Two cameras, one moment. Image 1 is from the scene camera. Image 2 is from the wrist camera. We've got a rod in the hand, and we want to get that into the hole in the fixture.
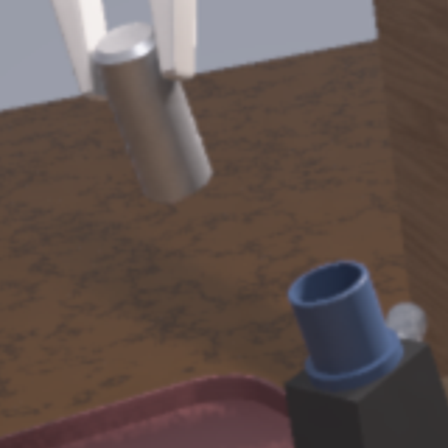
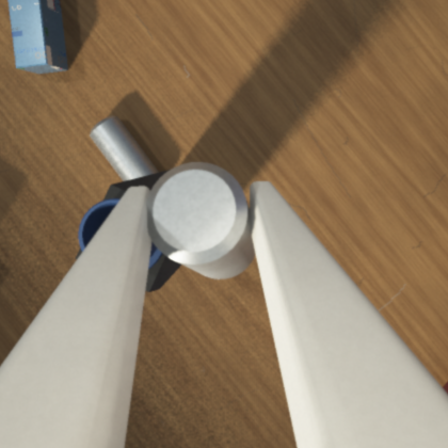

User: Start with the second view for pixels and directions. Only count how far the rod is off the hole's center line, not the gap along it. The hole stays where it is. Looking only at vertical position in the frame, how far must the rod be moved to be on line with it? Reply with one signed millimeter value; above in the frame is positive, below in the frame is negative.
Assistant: +3.6 mm
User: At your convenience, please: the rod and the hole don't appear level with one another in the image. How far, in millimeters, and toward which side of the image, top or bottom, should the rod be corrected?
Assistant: Toward the top, 3.6 mm
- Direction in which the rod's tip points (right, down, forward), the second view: [0.09, 0.25, 0.96]
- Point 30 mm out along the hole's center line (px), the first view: (288, 173)
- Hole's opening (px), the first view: (326, 282)
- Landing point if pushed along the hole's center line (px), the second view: (225, 246)
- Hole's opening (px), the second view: (113, 233)
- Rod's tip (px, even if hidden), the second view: (221, 242)
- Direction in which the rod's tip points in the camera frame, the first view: [0.27, 0.76, 0.59]
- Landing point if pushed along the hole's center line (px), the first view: (218, 287)
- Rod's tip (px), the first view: (179, 187)
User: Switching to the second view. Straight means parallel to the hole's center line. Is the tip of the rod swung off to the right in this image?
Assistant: Yes.
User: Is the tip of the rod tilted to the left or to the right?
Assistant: The tip is tilted to the right.
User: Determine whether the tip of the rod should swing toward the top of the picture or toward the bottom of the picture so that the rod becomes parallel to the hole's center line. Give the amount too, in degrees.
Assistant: 5.0 degrees up
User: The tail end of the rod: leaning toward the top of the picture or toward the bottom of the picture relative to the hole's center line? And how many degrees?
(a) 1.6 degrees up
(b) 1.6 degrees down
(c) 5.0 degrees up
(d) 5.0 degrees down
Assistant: c
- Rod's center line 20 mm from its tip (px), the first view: (153, 117)
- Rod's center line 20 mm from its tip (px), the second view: (210, 229)
